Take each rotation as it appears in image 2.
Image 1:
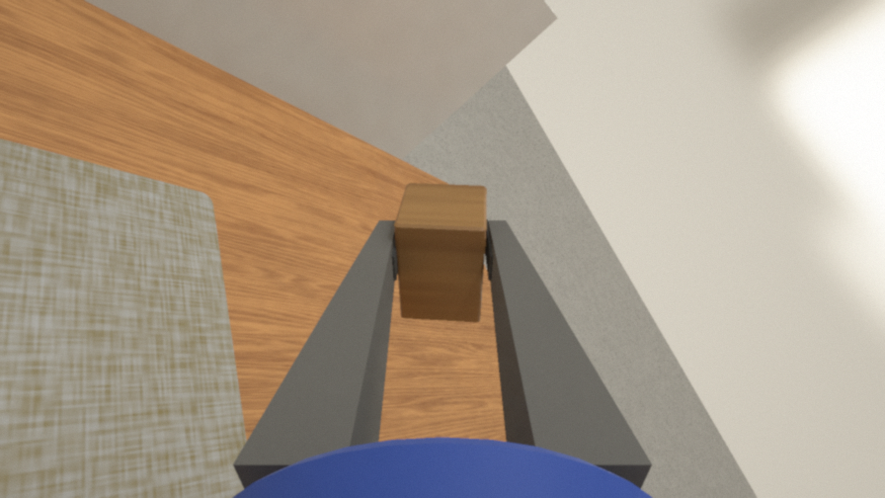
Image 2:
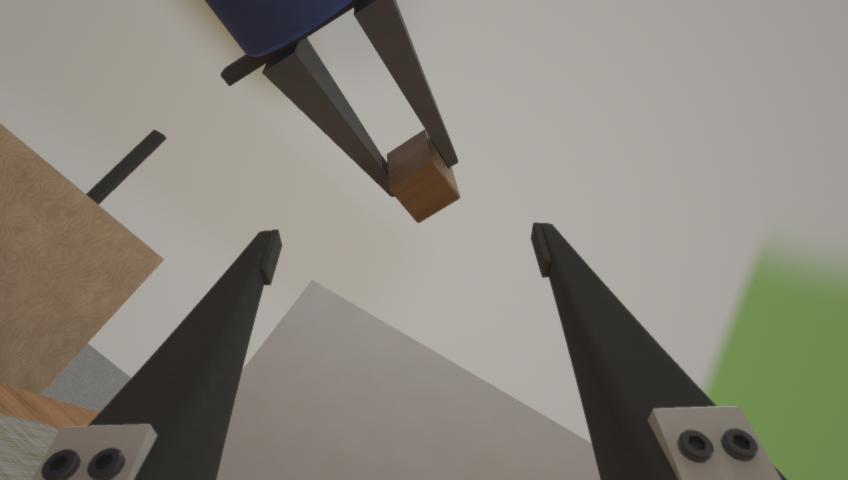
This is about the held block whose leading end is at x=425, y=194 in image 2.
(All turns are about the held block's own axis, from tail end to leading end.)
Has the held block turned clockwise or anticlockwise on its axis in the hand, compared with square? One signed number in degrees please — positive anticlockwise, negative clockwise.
5
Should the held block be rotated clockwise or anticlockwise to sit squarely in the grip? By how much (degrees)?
clockwise, 5°
